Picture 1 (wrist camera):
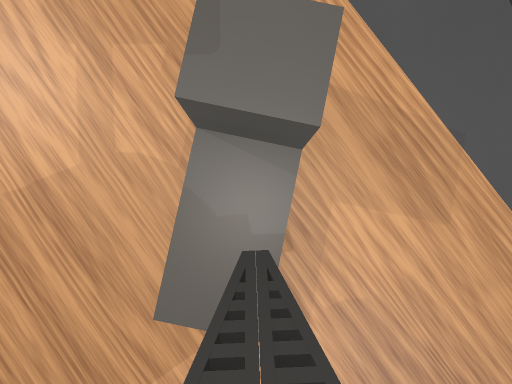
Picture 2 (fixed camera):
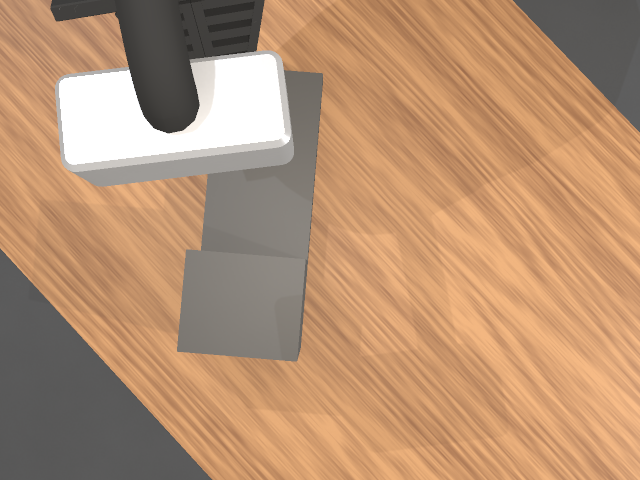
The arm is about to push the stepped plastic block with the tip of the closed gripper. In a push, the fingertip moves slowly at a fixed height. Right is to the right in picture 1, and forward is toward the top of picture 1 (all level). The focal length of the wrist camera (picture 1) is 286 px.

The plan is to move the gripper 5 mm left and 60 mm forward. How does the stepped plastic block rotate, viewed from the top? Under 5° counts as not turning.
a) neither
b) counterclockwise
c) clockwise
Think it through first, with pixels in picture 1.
The push goes from (255, 262) to (241, 103).
In picture 1, it goes mostly up.
The center of mass is at (247, 145). Projected to the push's height, it's at (246, 137).
The push's line passes through the center of mass.
Pushing up, through the center of mass, slides it with almost no turn.
Answer: a
